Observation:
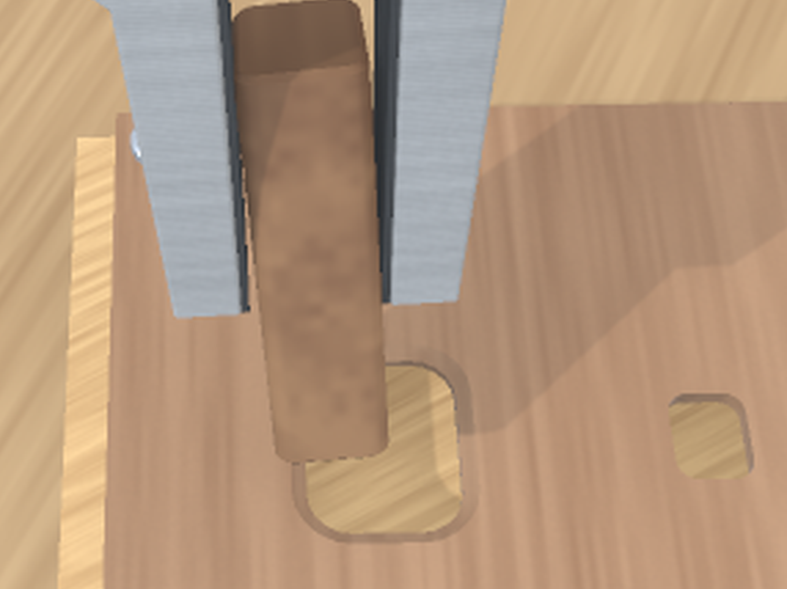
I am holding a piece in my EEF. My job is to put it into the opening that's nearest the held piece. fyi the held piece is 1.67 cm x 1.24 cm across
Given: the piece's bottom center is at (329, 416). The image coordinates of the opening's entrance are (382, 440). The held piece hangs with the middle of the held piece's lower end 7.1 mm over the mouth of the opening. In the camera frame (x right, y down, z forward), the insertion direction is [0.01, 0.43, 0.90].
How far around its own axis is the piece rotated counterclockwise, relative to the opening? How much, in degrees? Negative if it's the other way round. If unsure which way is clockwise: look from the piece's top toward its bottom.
1

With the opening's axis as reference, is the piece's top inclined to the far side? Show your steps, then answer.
Bottom at (329, 416)
30 mm back along its center line: (309, 178)
If it were straight, that would be at (343, 269)
The difference has a component of 103.5 px to the far side
At about 8.67 px/mm, that's 103.5 / 8.67 = 11.9 mm
Its top leans asin(11.9 / 30) = 23° that way, so its bottom points to the near side
So: Yes

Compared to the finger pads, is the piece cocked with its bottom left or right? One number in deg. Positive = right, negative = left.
2

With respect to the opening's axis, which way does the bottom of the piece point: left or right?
Right

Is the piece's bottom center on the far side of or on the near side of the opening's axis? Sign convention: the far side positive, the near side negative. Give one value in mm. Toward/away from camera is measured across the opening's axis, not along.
-1.5

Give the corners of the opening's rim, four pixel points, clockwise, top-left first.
(302, 357), (453, 355), (467, 527), (308, 529)

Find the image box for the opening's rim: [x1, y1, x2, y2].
[302, 355, 467, 529]

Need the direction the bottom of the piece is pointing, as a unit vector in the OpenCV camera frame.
[0.11, 0.76, 0.64]

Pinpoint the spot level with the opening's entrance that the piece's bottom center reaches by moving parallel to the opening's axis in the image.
(326, 444)
